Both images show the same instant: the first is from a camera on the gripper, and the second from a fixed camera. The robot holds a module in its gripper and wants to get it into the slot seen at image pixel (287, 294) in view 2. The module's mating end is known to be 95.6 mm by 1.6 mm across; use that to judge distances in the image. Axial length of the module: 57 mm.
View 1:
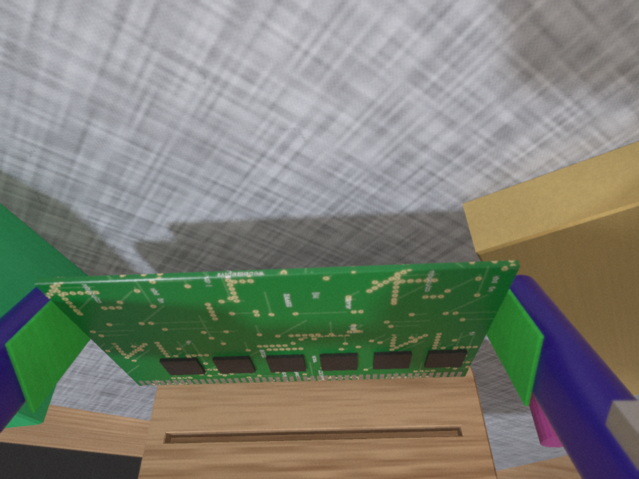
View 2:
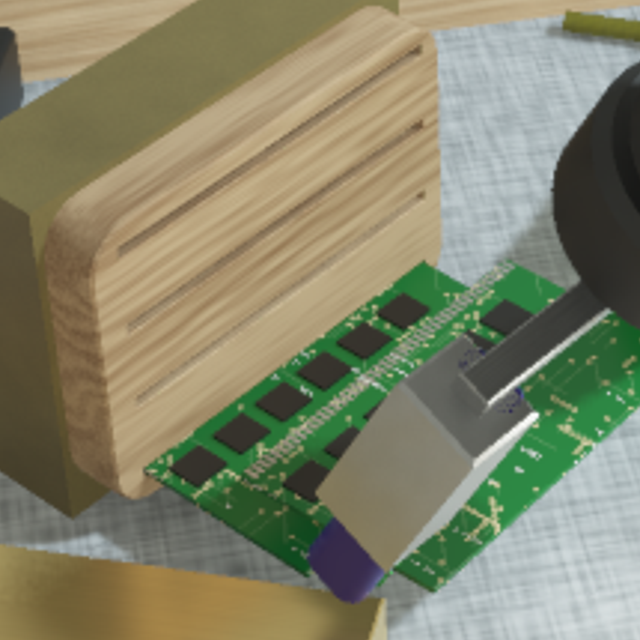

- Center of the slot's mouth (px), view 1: (313, 434)
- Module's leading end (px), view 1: (300, 378)
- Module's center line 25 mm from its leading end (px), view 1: (290, 341)
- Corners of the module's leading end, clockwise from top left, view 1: (148, 380), (455, 371), (456, 377), (147, 385)
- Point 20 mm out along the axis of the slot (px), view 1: (311, 415)
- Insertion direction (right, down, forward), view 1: [0.02, 0.61, 0.79]
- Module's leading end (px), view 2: (378, 363)
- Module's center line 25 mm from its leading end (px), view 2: (460, 409)
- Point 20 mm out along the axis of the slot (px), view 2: (349, 331)
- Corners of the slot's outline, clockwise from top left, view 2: (139, 396), (421, 192), (422, 202), (140, 405)
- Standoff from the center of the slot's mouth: 25.9 mm
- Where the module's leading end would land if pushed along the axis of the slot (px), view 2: (298, 315)
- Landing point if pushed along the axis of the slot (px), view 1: (304, 407)
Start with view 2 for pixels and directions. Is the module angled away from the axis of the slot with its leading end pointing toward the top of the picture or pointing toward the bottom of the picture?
Down
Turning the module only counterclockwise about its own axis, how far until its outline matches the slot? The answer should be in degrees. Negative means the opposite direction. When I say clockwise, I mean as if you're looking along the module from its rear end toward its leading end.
1
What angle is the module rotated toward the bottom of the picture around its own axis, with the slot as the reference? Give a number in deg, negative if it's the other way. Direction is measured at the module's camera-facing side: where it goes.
-1
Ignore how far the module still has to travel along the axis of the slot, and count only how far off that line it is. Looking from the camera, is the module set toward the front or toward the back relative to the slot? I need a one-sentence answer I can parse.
It is set toward the back.
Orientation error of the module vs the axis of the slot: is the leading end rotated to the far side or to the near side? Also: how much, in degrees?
1° to the near side
